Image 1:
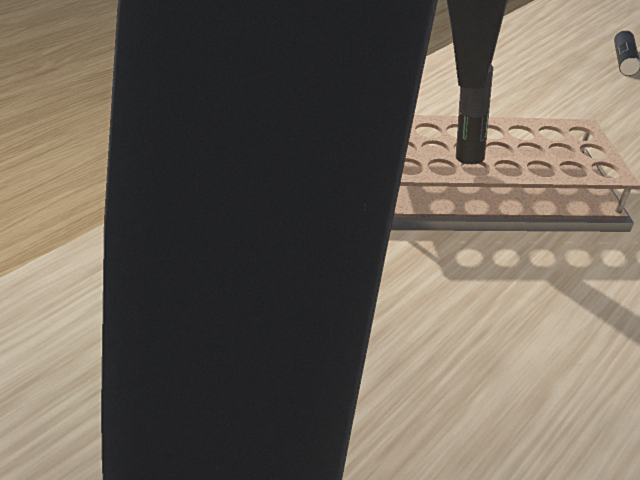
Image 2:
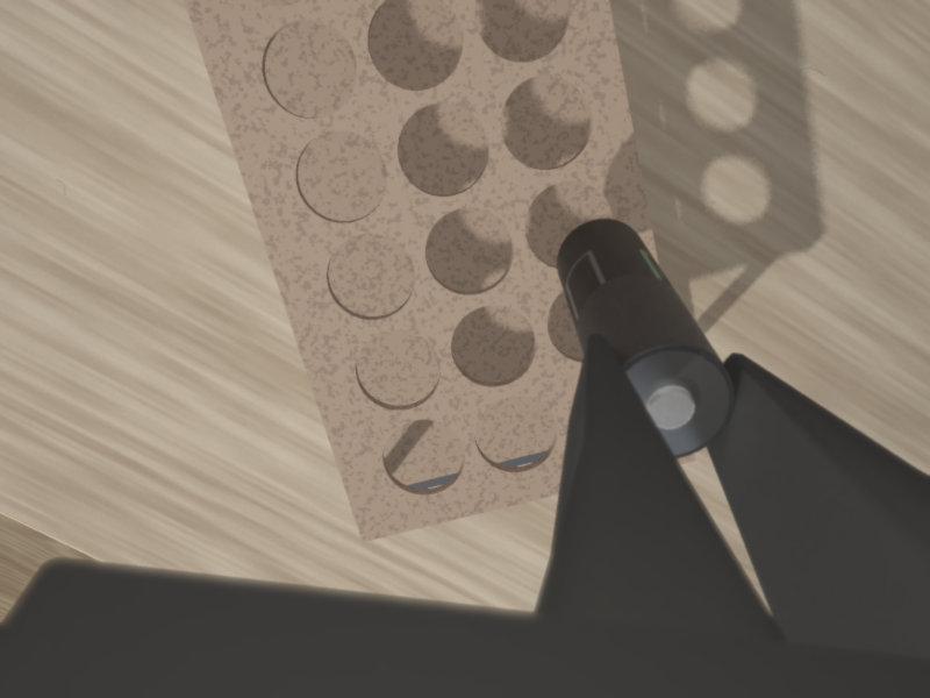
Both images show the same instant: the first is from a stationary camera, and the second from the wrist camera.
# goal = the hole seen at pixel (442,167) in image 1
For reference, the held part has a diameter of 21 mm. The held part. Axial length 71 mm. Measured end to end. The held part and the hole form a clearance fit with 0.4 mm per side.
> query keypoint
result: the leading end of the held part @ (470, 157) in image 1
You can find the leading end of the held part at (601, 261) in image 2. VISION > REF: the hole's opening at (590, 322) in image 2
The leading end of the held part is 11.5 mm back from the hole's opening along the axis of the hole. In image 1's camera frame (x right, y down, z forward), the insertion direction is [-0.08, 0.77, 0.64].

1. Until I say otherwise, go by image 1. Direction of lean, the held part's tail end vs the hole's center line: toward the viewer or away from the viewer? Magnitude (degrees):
away, 0.9 deg

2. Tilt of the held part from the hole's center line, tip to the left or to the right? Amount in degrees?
right, 7.9 deg
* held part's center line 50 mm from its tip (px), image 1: (475, 94)
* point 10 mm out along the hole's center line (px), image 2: (597, 333)
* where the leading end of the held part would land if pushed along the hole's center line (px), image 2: (592, 252)
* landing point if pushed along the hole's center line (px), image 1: (466, 170)
